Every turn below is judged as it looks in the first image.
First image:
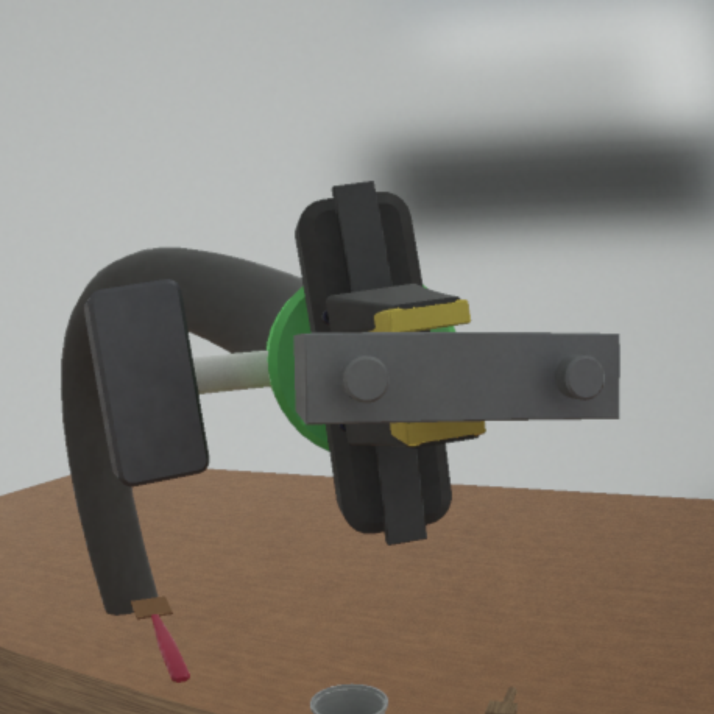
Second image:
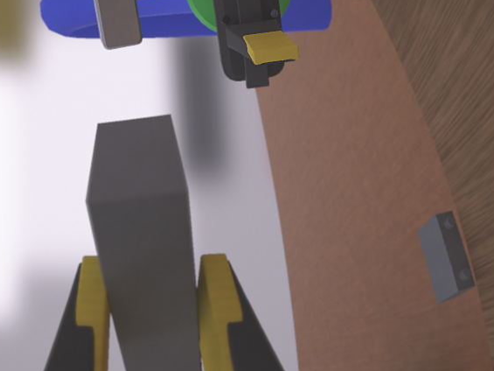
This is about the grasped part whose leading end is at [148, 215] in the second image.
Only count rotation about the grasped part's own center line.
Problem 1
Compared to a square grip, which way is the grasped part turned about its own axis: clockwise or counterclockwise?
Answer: Clockwise

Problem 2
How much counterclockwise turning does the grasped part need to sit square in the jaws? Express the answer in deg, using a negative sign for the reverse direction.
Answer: 8
